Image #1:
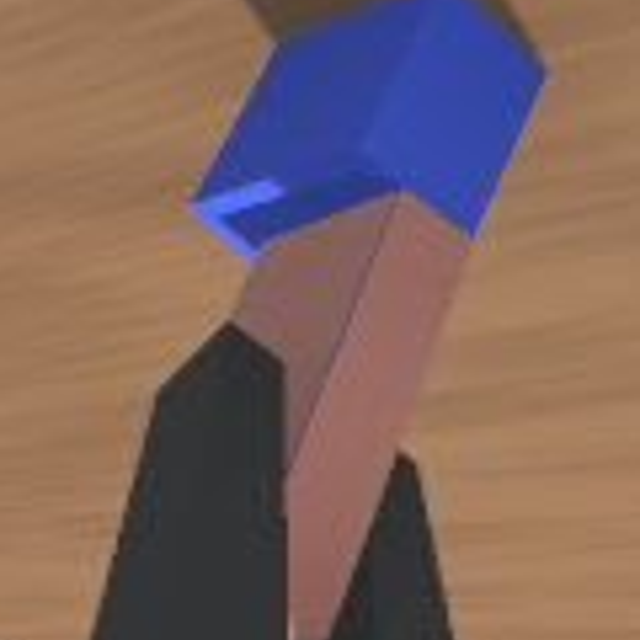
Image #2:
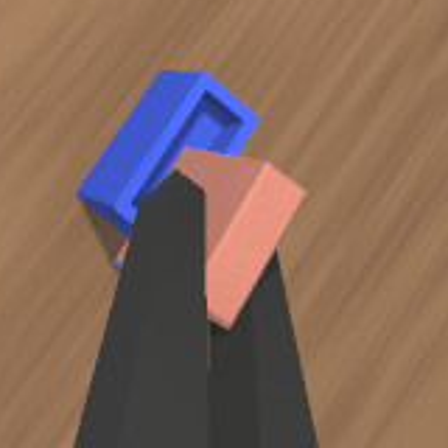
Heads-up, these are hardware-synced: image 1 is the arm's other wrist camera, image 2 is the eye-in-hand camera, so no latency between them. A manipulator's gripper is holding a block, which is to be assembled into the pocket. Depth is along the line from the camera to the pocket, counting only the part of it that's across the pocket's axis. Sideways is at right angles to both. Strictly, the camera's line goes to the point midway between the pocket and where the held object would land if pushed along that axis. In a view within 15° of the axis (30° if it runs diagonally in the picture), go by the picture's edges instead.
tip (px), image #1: (366, 236)
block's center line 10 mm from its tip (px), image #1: (321, 349)
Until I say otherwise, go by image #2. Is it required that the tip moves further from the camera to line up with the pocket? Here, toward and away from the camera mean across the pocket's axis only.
yes
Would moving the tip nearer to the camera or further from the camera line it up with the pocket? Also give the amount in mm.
2.6 mm further
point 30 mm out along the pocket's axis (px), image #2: (277, 182)
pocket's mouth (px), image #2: (188, 161)
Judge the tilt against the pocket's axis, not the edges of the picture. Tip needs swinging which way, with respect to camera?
Toward the camera.
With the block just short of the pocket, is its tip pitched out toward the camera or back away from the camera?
Back away from the camera
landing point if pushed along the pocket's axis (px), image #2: (159, 213)
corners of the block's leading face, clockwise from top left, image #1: (272, 239), (406, 188), (467, 233), (330, 280)
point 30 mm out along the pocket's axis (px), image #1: (157, 559)
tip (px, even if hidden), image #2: (167, 216)
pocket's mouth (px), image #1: (323, 226)
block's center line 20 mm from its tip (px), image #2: (215, 232)
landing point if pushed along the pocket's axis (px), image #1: (383, 202)
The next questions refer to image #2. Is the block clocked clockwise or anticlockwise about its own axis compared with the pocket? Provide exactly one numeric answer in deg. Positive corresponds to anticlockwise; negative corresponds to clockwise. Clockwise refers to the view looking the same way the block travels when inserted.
2.2
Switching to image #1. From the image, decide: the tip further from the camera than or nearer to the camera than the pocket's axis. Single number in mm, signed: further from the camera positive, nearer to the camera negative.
-8.4
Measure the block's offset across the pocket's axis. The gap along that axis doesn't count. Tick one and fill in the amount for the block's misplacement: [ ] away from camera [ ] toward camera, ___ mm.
Toward camera, 8.4 mm
